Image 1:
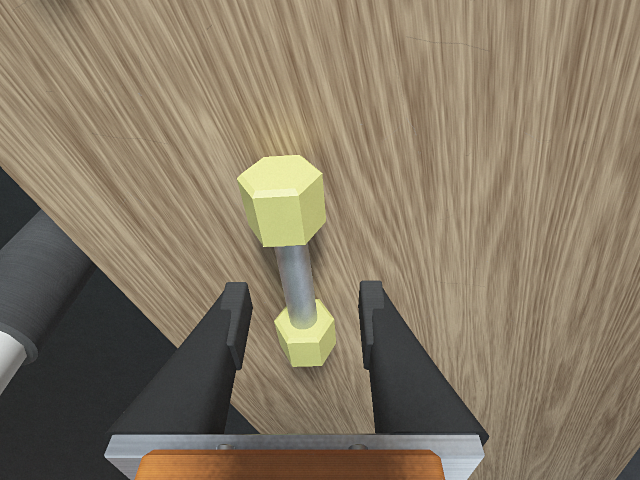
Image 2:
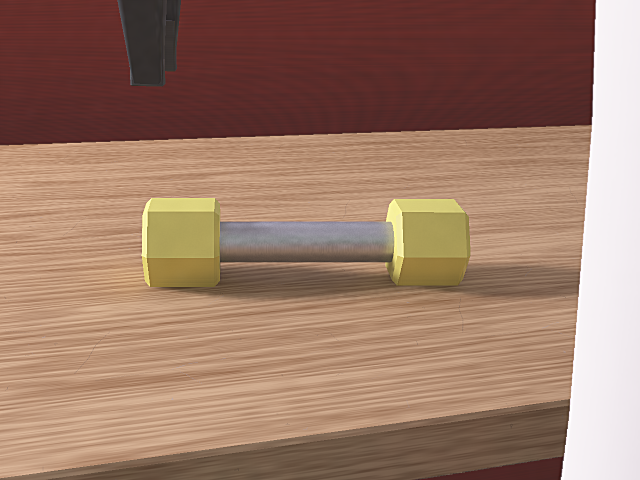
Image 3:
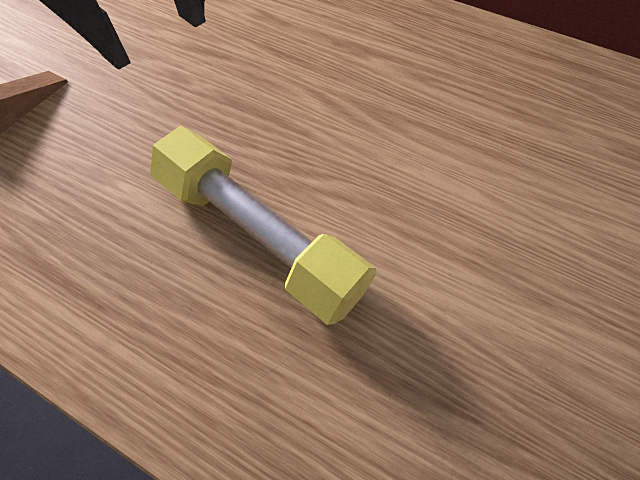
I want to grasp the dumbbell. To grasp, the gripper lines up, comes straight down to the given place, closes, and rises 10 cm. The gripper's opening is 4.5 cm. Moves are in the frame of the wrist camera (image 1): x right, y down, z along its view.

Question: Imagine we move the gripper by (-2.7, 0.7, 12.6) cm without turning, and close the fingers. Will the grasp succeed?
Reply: No

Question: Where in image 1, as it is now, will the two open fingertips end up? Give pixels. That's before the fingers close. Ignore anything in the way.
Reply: (247, 279) and (305, 278)
